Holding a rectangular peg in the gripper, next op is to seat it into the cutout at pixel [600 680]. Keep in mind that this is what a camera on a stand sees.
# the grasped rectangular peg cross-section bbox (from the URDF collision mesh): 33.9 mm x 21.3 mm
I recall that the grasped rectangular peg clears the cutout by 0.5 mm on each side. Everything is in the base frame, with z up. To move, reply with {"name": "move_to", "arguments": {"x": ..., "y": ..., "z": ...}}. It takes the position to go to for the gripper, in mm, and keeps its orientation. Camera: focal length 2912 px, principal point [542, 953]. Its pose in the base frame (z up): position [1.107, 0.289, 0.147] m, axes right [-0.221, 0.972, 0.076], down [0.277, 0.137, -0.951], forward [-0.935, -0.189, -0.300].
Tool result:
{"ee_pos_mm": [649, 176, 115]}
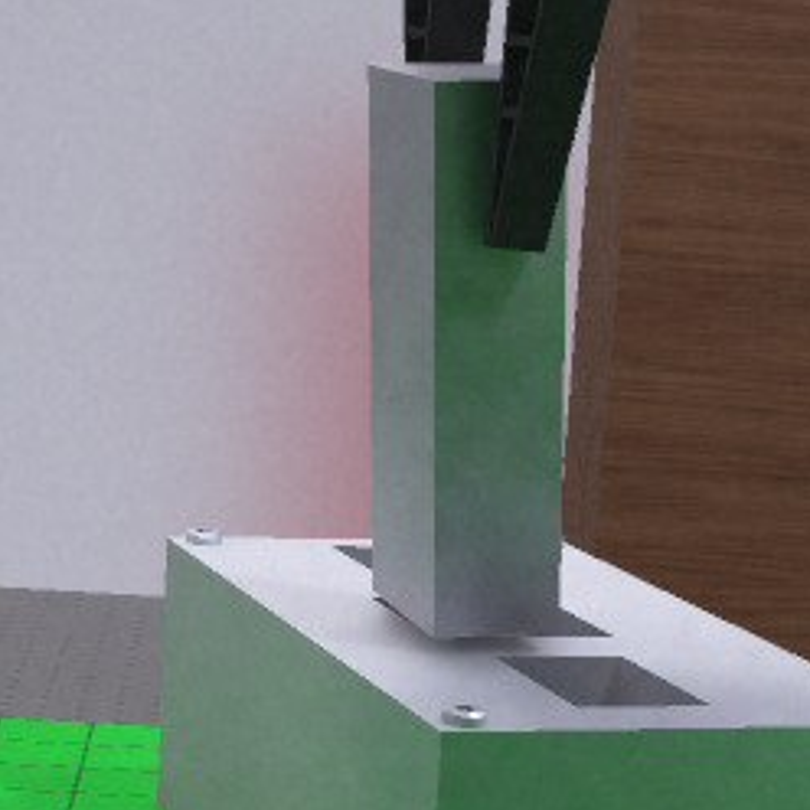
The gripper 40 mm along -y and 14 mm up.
{"name": "move_to", "arguments": {"x": 649, "y": 136, "z": 129}}
